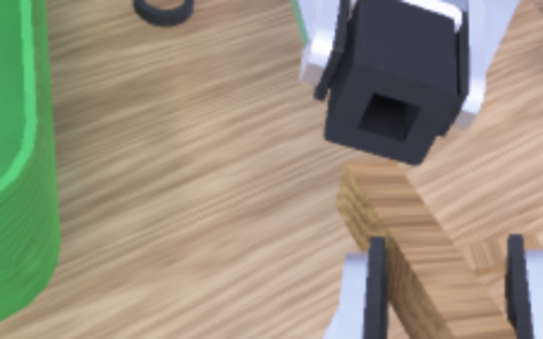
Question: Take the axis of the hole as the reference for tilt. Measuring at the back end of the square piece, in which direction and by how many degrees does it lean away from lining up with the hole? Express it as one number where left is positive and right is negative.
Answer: -22.6°

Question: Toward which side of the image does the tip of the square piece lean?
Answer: Left

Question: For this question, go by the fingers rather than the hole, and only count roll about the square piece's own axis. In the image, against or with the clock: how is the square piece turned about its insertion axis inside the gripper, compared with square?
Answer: with the clock

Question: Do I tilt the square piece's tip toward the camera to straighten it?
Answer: Yes.

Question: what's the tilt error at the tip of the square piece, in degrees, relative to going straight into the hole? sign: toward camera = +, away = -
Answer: -12.1°

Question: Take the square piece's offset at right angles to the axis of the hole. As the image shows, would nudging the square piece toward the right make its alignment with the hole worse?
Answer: No

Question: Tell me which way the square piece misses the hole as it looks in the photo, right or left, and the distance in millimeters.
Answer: Left, 4 millimeters

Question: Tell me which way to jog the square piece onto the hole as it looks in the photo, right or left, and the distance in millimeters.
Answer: Right, 4 millimeters
